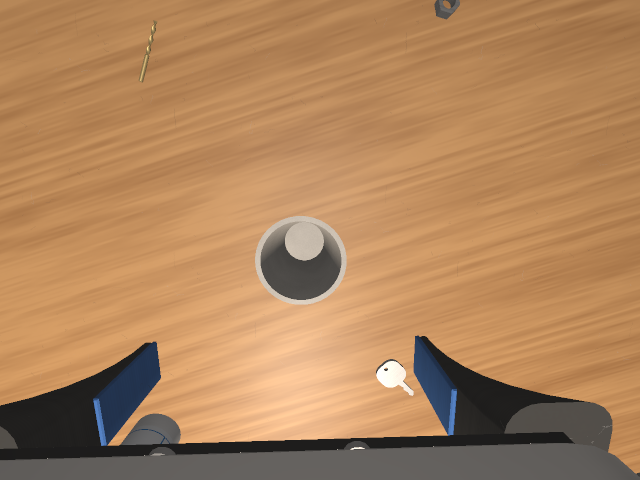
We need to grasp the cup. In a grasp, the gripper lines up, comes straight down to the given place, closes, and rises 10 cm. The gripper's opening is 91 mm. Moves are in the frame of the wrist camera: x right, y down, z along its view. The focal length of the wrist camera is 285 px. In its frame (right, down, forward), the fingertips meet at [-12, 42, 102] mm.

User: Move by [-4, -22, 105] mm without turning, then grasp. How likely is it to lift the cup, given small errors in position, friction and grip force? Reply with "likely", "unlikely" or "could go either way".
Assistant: likely
